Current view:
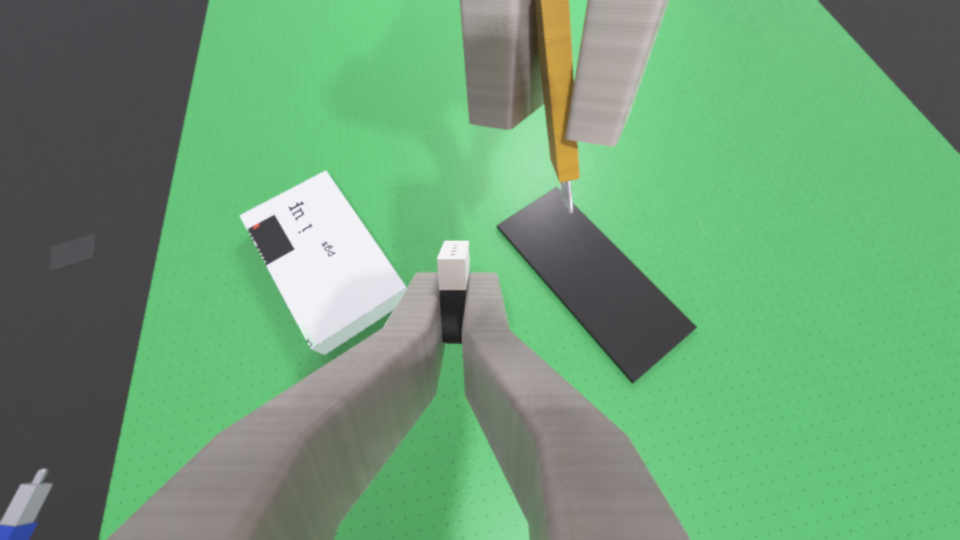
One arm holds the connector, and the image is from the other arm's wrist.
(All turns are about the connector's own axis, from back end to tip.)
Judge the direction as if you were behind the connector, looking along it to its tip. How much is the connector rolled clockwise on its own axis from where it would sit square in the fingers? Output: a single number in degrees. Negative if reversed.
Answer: -23.9
